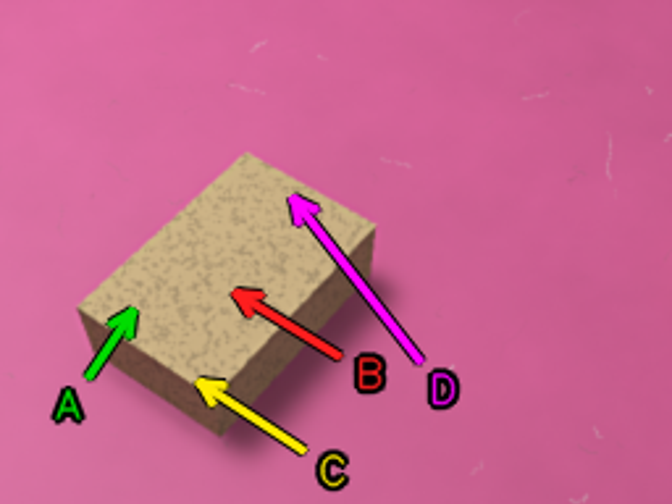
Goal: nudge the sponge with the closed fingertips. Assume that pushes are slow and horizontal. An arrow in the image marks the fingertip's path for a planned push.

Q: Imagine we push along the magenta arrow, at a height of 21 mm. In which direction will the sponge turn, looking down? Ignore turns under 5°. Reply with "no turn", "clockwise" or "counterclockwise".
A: counterclockwise
